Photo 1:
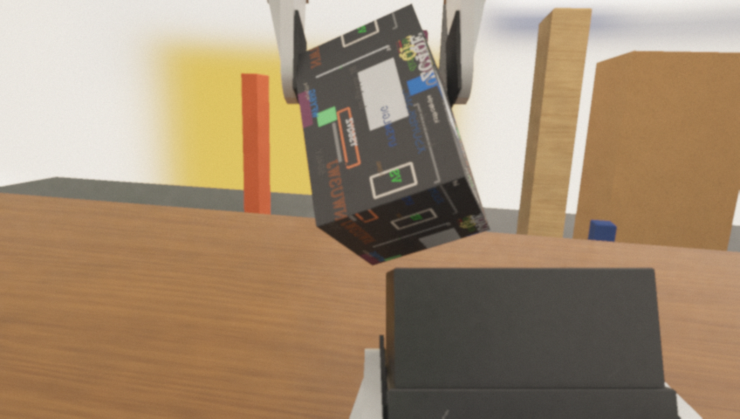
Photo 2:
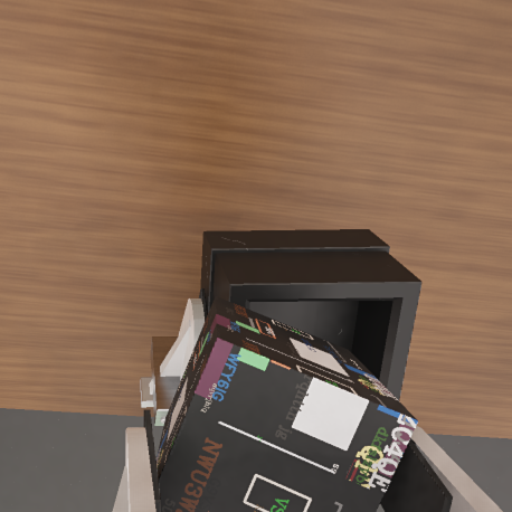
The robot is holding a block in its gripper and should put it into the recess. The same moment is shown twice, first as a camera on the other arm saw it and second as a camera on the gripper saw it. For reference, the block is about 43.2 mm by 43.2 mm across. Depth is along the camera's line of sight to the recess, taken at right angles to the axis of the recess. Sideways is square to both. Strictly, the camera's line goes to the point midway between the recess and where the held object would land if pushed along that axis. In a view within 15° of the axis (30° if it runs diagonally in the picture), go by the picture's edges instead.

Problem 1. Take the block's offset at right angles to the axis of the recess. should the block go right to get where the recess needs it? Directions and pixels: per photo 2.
yes
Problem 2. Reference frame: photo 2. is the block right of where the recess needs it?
no
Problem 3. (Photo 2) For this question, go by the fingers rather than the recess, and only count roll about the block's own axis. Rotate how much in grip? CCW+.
+22°
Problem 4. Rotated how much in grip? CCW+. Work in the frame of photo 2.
-22°
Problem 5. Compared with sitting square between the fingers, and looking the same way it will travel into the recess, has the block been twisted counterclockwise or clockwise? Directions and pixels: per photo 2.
clockwise
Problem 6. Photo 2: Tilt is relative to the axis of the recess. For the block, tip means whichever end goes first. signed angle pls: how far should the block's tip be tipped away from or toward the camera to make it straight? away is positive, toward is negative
-20°
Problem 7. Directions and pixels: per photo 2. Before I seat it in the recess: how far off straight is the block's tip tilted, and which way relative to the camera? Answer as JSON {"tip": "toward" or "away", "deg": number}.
{"tip": "away", "deg": 20}
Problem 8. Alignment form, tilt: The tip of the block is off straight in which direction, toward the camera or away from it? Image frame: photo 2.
The tip is off straight by 20° away from the camera.
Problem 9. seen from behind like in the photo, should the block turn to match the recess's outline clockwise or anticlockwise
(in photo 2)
anticlockwise
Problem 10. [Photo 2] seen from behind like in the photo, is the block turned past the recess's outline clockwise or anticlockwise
clockwise
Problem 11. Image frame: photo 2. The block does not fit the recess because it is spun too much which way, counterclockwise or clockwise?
clockwise
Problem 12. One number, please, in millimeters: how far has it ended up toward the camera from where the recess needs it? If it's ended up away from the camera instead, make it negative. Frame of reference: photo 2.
+12 mm
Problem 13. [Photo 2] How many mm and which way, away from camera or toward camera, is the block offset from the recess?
12 mm toward the camera.
